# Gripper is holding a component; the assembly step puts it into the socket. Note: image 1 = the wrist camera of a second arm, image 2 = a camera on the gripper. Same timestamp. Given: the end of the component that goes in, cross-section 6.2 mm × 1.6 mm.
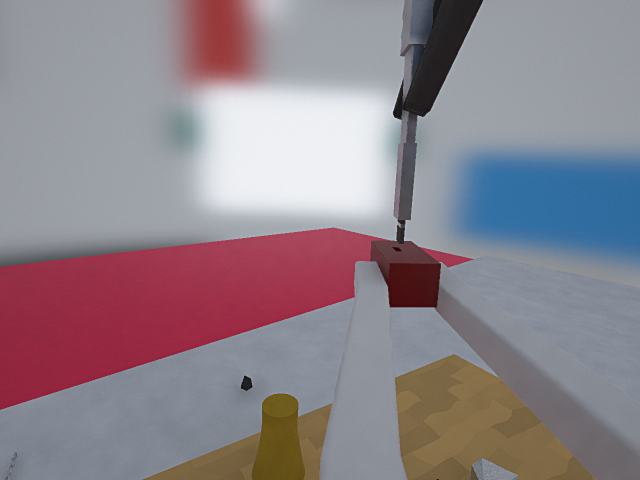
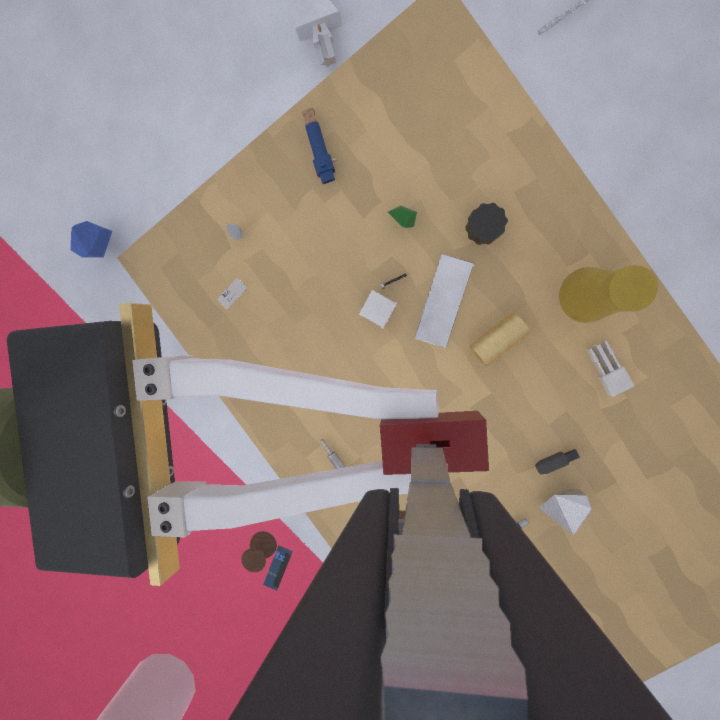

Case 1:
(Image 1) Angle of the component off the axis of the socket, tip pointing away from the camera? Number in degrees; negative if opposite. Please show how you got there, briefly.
Tip at (399, 242)
50 mm back along its center line: (410, 102)
If it were straight, that would be at (409, 102)
The difference has a component of 0.6 px toward the camera
At about 0.46 px/mm, that's 0.6 / 0.46 = 1.3 mm
Its rear end leans asin(1.3 / 50) = 1° that way, so its tip points away from the camera
Answer: 1

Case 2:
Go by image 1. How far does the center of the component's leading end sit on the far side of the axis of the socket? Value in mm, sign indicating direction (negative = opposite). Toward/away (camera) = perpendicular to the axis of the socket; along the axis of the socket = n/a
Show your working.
Image 1: tip at (399, 242), socket at (397, 249)
Image 2: tip at (426, 446), socket at (439, 444)
Let g be the gap along the axis, d the offset away from image 1's camera, and s the offset to the right in image 1
s ≈ 0.7 mm
In image 1 it looks 2.8 mm out along the axis: 0.97 g + 0.23 d = 2.8
In image 2 it looks -4.5 mm across the axis (right is positive): 0.88 d - 0.48 s = -4.5
Solving: g = 4.0 mm, d = -4.7 mm
Answer: -4.7
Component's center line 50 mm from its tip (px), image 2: (433, 513)
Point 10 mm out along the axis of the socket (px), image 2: (442, 452)
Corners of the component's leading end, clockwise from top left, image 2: (416, 443), (435, 444), (435, 449), (416, 448)
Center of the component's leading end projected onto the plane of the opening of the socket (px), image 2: (425, 443)
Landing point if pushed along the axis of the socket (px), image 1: (399, 252)

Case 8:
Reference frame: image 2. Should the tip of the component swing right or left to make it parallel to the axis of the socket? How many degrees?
Left, 1°
